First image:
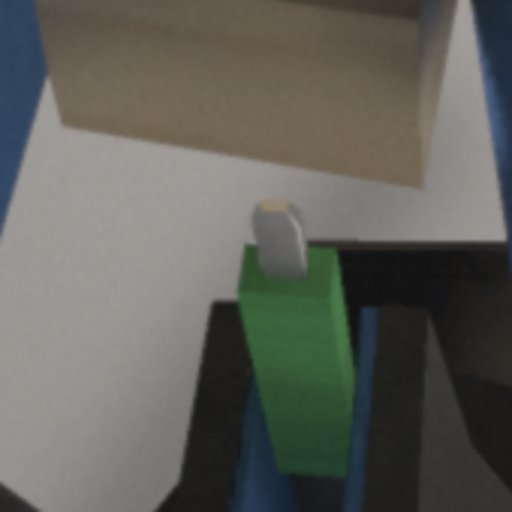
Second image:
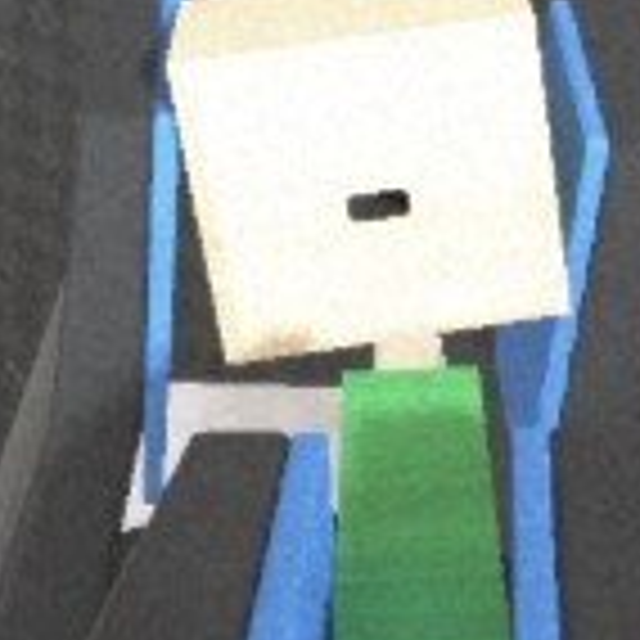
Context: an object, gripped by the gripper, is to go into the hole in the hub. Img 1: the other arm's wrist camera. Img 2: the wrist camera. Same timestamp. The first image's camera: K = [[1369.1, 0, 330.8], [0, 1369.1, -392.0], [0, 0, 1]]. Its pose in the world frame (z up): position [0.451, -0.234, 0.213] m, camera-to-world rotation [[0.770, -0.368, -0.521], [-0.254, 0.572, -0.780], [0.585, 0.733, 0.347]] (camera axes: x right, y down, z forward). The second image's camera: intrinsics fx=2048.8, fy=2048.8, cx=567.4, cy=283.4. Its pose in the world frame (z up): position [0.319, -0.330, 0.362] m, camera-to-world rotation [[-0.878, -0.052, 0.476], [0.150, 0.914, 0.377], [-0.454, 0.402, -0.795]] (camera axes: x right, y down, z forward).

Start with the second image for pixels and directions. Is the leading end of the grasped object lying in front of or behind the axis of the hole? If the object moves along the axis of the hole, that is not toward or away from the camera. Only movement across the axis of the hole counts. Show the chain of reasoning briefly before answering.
The second image: leading end at (408, 337), hole at (378, 205)
The first image: leading end at (274, 205), hole at (279, 39)
Let g be the gap along the axis, d the offset away from the second image's camera, and s the offset to the right in the second image
s ≈ 1.1 mm
In the second image it looks 7.6 mm out along the axis: 0.36 g + 0.93 d - 0.01 s = 7.6
In the first image it looks 11.2 mm out along the axis: 0.63 g + 0.74 d - 0.21 s = 11.2
Solving: g = 15.6 mm, d = 2.1 mm
Answer: behind
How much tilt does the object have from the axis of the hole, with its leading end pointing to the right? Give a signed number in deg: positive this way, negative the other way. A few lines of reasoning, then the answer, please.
Leading end at (408, 337)
30 mm back along its center line: (420, 606)
If it were straight, that would be at (438, 630)
The difference has a component of 16.2 px to the left
At about 23.37 px/mm, that's 16.2 / 23.37 = 0.7 mm
Its back end leans asin(0.7 / 30) = 1° that way, so its leading end points to the right
Answer: 1
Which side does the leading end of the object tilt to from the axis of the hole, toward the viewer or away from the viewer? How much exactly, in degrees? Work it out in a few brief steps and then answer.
If it were straight, the object would be seen about 25° from end-on
It's seen about 23° from end-on
Its back end leans 25 - 23 = 2° toward the viewer, so its leading end points away from the viewer
Answer: away, 2 deg
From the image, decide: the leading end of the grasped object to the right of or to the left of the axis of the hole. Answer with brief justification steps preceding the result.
Leading end at (408, 337), hole at (378, 205)
Gap along the axis ≈ 15.5 mm
Pushed straight in, it lands at (398, 235)
Its miss has a component of 17.5 px to the right
Scale that way ≈ 15.91 px/mm
Offset = 17.5 / 15.91 = 1.1 mm
Answer: right
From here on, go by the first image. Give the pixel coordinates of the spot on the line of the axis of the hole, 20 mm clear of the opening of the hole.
(298, 216)
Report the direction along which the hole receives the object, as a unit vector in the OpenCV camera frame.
[-0.05, -0.83, -0.55]
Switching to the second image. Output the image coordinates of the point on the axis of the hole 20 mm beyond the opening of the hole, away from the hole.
(389, 339)
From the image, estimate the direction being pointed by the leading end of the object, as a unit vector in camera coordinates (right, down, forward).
[-0.09, -0.36, 0.93]
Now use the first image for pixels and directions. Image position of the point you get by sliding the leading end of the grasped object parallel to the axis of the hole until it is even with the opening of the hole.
(256, 64)
